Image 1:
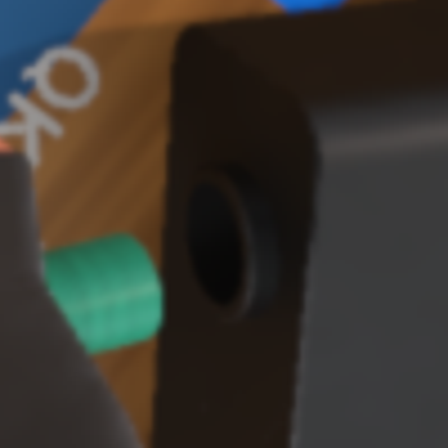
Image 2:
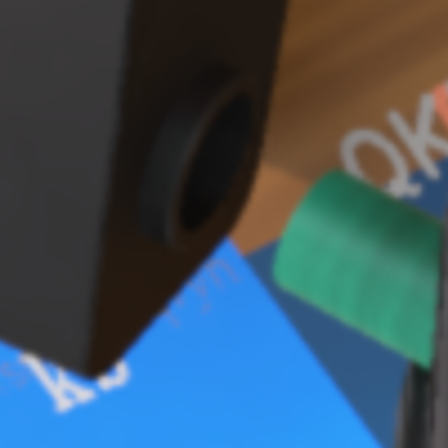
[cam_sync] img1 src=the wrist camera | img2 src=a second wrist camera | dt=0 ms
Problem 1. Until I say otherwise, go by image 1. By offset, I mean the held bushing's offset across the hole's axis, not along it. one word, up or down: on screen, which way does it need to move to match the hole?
up

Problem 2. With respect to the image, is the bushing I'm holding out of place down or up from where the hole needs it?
down

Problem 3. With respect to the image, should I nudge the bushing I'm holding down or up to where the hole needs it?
up

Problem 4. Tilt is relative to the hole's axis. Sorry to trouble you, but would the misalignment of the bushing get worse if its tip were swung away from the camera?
Yes

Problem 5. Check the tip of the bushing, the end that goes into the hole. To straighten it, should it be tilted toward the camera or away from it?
Toward the camera

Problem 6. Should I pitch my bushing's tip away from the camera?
No.

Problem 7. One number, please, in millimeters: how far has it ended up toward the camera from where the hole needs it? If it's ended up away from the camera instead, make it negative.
+3.1 mm

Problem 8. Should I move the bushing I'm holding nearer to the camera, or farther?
I should move it farther.

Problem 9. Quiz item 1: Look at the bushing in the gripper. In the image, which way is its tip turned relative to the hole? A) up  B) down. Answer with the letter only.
A
